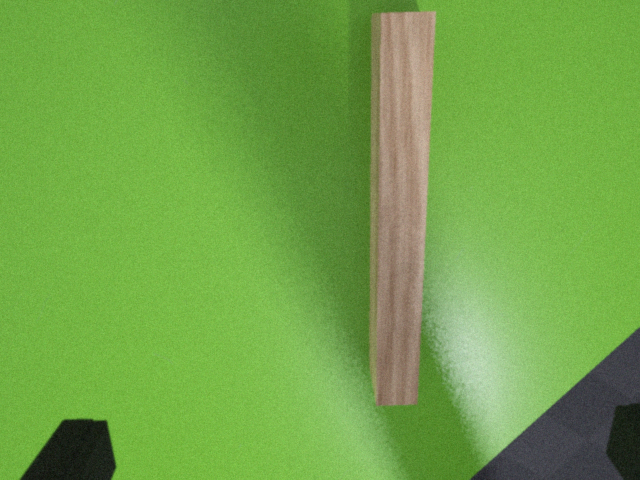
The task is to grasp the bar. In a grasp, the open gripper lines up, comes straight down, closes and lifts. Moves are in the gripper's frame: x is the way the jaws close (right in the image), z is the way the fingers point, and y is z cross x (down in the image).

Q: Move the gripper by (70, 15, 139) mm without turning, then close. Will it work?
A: No.
